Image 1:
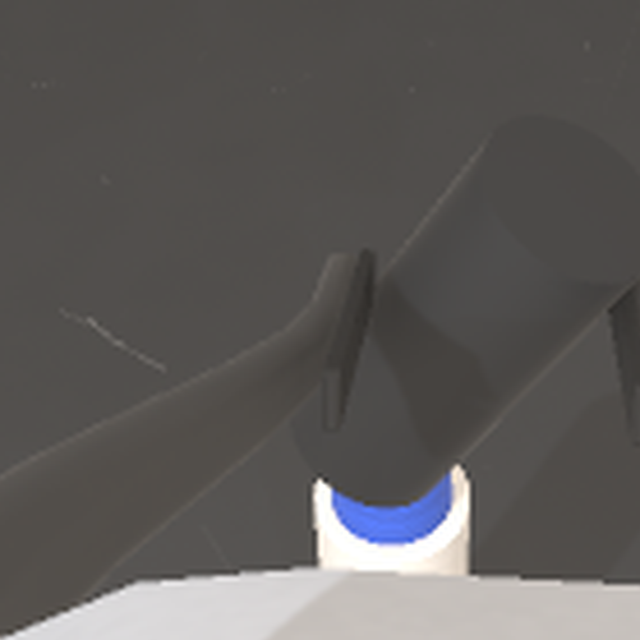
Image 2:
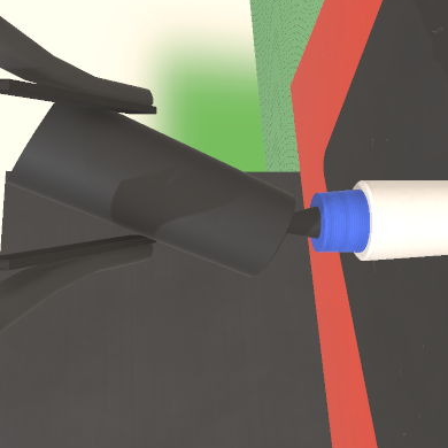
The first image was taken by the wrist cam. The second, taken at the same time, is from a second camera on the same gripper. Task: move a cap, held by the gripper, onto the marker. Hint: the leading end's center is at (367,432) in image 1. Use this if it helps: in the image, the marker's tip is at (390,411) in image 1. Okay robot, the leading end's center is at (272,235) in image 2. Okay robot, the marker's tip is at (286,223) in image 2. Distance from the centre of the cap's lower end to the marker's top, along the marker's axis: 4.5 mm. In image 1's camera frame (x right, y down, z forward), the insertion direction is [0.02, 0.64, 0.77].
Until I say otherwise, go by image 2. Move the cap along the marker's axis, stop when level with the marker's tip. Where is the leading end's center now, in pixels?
(293,234)
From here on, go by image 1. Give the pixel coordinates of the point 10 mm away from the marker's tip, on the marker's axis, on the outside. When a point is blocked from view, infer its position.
(389,358)
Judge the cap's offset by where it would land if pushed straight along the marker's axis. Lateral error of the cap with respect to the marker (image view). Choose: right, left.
Left
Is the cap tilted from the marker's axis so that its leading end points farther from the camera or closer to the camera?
farther
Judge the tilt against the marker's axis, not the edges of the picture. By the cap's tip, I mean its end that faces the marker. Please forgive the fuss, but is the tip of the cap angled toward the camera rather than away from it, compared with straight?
No
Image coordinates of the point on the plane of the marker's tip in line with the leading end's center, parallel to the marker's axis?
(368,455)
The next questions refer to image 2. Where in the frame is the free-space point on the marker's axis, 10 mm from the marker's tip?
(240,225)
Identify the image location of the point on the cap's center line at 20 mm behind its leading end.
(181,196)
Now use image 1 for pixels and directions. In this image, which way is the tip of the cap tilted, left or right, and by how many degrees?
Left, 26 degrees
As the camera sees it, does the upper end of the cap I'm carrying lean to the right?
Yes
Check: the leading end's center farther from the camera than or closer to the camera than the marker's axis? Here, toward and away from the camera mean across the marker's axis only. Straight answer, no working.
closer
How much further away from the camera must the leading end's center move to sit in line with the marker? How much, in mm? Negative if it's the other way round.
6
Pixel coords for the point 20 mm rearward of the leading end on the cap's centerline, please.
(446,342)
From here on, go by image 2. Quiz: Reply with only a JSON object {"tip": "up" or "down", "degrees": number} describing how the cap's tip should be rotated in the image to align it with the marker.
{"tip": "up", "degrees": 26}
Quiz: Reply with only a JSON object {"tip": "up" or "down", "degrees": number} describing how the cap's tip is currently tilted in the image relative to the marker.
{"tip": "down", "degrees": 26}
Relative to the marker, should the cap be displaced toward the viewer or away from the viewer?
Away from the viewer
